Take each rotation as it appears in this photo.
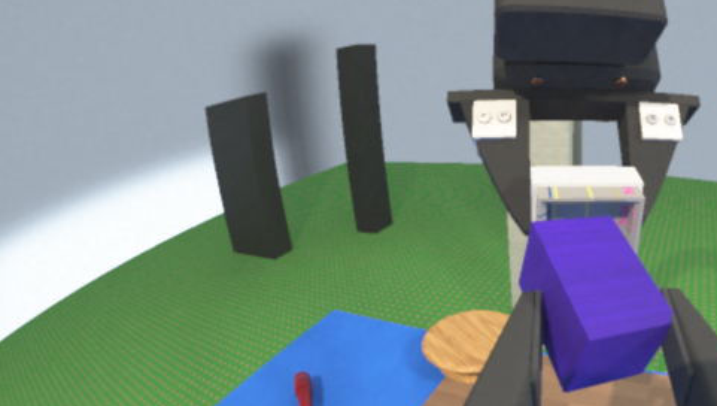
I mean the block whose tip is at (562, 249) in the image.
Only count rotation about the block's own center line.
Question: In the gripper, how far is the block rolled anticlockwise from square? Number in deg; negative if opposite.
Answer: -14

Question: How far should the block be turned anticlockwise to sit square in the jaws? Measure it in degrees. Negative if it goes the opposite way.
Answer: 14
